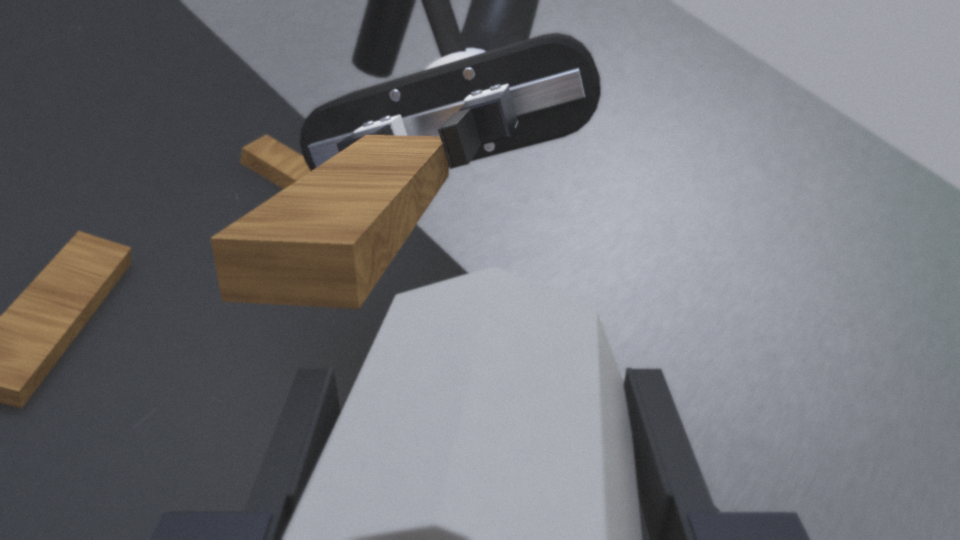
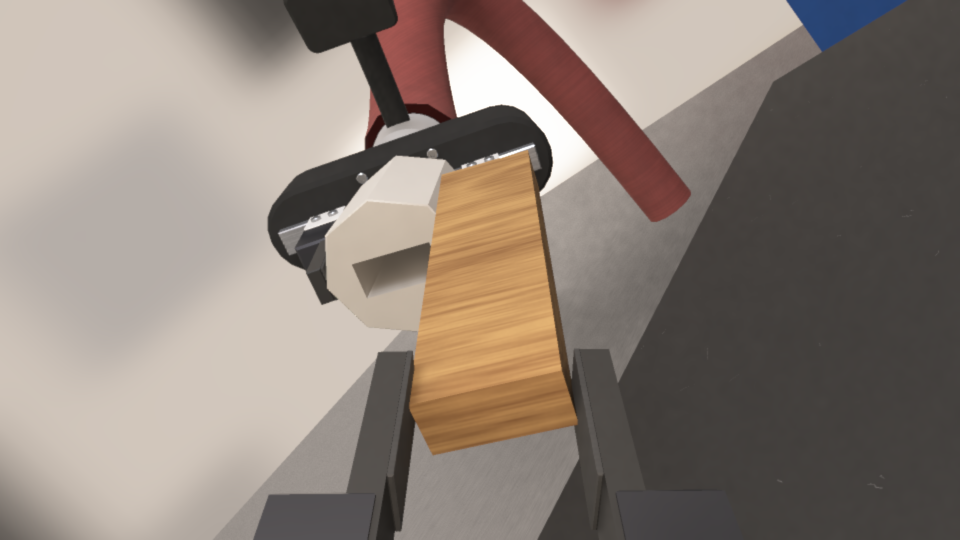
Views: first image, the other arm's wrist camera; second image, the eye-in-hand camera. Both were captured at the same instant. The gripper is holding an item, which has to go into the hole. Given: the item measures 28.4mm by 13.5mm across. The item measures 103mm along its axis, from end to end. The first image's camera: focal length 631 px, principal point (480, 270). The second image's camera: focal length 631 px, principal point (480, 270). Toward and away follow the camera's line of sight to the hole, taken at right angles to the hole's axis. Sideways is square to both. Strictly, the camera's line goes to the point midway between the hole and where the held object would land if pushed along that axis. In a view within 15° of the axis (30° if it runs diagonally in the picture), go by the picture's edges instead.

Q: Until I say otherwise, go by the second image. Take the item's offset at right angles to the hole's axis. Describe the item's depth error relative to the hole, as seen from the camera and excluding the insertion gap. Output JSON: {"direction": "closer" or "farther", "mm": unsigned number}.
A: {"direction": "closer", "mm": 41}
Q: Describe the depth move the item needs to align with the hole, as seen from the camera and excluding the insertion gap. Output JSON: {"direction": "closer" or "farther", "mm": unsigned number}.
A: {"direction": "farther", "mm": 41}
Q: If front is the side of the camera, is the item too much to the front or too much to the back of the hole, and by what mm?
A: Too much to the front, 41 mm.
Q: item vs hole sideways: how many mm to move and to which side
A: 21 mm, left
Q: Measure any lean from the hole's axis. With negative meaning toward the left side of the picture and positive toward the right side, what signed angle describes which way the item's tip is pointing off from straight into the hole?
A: -5°
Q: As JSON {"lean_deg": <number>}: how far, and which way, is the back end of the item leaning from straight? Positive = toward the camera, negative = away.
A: {"lean_deg": -6}
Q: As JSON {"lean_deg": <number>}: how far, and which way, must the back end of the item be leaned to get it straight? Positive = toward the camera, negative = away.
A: {"lean_deg": 6}
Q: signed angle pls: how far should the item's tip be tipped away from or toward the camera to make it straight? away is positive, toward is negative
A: +6°
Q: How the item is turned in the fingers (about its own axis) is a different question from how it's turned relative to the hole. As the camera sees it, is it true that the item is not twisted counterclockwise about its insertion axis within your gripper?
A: No
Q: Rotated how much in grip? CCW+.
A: +16°
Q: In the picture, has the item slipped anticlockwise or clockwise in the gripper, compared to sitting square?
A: anticlockwise
